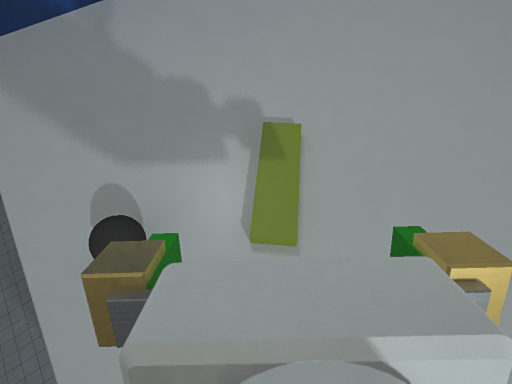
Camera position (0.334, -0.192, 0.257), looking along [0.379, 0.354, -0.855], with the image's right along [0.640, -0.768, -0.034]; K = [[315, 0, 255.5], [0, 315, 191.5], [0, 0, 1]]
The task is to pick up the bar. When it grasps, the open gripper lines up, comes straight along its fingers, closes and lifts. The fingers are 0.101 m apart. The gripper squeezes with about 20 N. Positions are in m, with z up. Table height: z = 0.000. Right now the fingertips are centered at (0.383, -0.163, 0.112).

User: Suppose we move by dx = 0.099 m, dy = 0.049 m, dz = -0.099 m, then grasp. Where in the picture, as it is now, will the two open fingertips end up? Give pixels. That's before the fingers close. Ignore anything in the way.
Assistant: (248, 178) and (357, 175)

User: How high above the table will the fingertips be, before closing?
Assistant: 0.012 m

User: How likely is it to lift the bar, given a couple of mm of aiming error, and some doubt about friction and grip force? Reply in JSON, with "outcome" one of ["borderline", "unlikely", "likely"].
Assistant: {"outcome": "likely"}

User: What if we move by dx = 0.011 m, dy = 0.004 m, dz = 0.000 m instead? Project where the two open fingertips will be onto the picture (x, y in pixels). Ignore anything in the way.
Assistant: (191, 230) and (391, 224)

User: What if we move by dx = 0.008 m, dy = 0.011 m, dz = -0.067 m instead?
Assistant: (201, 267) and (348, 263)

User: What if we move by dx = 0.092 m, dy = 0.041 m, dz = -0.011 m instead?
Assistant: (243, 119) and (393, 113)

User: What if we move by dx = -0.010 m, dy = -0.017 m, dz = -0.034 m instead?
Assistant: (203, 305) and (388, 300)

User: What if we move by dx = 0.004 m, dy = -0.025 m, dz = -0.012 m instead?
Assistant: (227, 284) and (432, 279)

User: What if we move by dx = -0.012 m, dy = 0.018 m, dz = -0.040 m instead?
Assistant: (163, 271) and (331, 267)

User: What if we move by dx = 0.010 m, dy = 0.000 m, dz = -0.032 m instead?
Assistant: (206, 258) and (379, 253)

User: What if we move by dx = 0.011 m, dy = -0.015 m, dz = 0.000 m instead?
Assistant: (220, 252) and (430, 247)
